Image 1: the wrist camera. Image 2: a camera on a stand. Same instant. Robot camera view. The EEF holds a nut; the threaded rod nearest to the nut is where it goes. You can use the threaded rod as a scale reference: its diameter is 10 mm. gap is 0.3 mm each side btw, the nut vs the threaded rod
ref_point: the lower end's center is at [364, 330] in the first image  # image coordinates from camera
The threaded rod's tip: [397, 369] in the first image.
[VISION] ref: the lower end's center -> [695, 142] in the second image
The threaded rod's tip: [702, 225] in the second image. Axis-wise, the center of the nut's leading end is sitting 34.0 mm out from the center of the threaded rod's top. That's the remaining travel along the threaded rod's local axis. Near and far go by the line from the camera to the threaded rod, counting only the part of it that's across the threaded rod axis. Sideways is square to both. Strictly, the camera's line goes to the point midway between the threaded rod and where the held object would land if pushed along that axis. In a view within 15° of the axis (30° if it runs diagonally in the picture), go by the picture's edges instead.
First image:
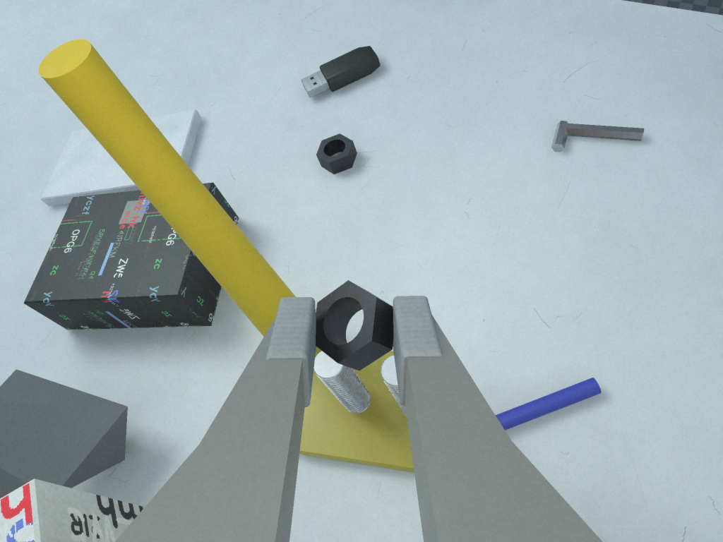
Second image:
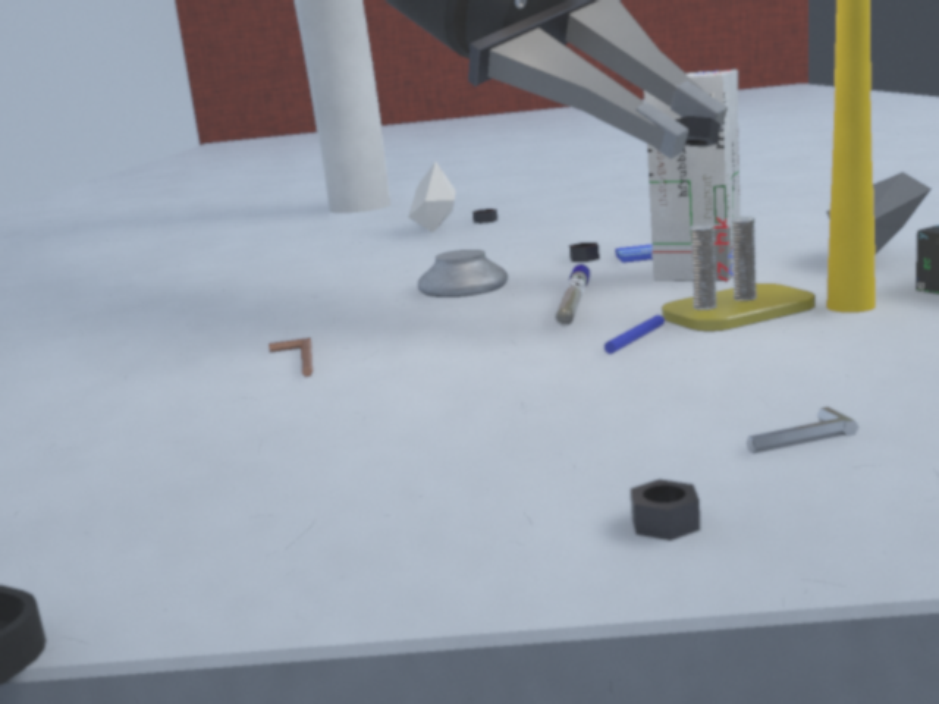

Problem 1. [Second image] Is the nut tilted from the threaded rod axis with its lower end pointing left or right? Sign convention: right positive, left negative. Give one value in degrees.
-9
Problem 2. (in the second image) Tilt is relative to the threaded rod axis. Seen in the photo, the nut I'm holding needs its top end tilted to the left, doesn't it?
Yes
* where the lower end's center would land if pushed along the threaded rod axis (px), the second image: [697, 224]
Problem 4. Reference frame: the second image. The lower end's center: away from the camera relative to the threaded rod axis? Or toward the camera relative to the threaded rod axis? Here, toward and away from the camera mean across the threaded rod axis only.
away
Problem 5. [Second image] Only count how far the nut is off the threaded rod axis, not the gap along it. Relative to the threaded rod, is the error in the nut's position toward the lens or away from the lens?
Away from the lens
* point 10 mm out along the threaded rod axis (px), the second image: [701, 201]
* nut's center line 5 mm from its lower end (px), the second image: [696, 130]
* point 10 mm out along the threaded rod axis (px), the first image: [390, 356]
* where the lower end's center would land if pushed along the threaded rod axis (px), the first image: [393, 381]
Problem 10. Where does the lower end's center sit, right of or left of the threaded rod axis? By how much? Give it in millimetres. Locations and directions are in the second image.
left, 1.8 mm
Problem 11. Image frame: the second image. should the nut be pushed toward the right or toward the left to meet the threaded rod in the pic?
toward the right
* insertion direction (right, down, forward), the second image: [0.10, 0.95, 0.28]
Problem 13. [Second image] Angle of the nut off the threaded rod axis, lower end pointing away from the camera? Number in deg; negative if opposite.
-19
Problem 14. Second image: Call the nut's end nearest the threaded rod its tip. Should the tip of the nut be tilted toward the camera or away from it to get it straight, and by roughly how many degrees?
Away from the camera, 19°
